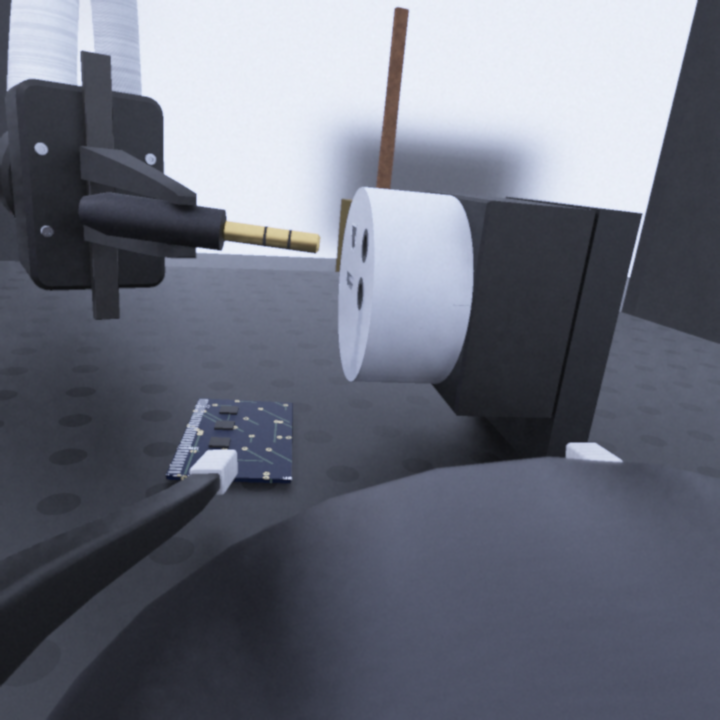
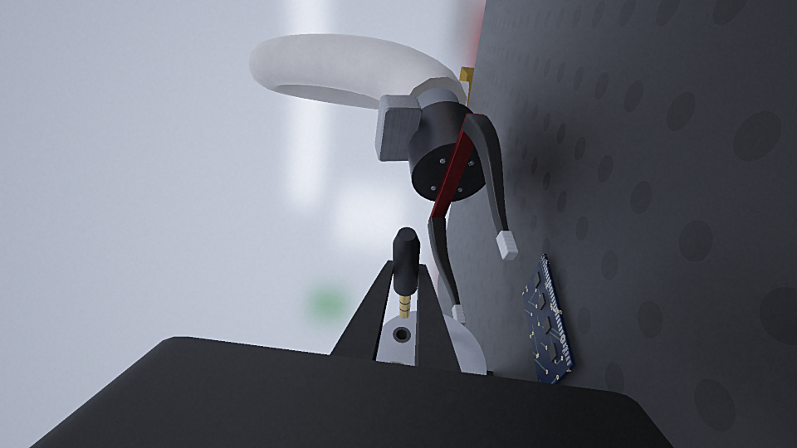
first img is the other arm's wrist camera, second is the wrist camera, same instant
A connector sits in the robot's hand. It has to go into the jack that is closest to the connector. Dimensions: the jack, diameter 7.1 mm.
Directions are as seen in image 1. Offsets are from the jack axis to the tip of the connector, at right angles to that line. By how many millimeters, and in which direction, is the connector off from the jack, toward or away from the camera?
3.9 mm toward the camera
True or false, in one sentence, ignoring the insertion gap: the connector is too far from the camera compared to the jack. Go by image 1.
False, it is not too far from the camera.
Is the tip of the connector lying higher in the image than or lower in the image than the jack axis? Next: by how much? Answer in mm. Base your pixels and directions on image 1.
0.6 mm lower
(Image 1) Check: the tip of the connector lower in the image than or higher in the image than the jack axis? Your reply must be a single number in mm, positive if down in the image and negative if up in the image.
+0.6
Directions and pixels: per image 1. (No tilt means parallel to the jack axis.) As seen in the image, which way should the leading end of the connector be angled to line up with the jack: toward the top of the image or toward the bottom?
top
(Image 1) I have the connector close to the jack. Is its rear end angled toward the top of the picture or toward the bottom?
Top
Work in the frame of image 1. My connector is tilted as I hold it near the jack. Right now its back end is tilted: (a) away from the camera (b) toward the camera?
a
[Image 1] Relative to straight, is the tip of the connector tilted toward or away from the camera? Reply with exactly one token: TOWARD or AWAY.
TOWARD
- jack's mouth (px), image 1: [364, 245]
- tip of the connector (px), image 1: [320, 244]
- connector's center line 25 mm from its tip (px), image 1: [239, 232]
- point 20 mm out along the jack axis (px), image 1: [303, 241]
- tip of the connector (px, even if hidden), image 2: [404, 314]
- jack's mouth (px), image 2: [401, 334]
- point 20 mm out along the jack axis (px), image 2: [404, 315]
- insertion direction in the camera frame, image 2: [-0.06, 0.76, 0.65]
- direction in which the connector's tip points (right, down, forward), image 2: [0.00, 0.69, 0.73]
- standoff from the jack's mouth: 15.1 mm
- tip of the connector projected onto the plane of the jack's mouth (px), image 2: [402, 329]
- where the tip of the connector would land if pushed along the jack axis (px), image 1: [367, 247]
